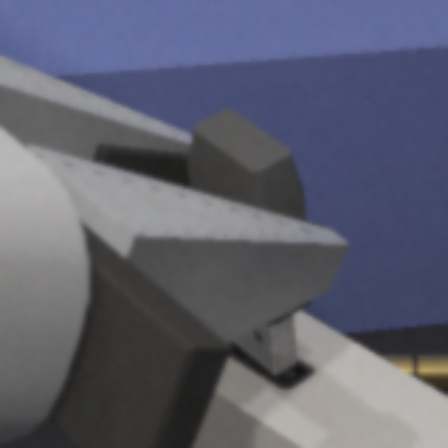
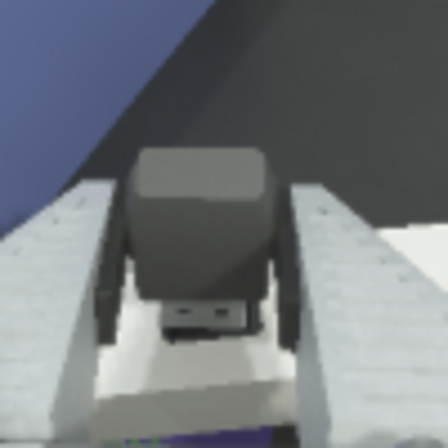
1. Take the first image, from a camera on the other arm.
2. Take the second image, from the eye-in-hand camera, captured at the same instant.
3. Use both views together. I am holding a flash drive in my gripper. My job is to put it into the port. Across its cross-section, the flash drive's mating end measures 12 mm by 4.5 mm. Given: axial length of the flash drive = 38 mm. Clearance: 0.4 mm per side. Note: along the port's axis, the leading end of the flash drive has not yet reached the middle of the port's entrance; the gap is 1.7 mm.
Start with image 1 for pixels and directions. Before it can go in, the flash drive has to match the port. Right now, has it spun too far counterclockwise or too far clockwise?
clockwise

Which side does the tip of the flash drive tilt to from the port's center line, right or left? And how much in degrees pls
4 degrees right

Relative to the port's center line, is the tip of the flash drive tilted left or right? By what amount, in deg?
4 degrees right

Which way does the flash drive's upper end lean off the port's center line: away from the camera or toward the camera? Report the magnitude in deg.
5 degrees toward

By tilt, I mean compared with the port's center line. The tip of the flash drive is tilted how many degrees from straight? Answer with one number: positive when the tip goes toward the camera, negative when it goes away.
-5°

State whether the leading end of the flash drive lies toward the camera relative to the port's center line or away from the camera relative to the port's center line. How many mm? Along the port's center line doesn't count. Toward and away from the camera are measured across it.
0.5 mm away

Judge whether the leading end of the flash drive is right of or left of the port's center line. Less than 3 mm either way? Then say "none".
none
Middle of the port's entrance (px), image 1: (268, 360)
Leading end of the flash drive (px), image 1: (262, 349)
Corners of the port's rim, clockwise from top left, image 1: (226, 349), (250, 334), (310, 371), (286, 386)
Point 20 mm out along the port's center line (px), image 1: (269, 249)
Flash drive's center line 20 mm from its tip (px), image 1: (251, 245)
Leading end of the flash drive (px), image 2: (203, 314)
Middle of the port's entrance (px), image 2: (210, 318)
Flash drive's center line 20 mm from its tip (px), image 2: (202, 247)
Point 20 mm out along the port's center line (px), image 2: (207, 237)
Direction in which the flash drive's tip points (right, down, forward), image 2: [-0.01, 0.46, 0.89]
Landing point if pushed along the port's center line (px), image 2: (204, 320)
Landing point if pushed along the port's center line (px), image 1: (262, 358)

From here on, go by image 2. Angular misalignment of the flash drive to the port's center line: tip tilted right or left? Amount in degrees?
1 degree left
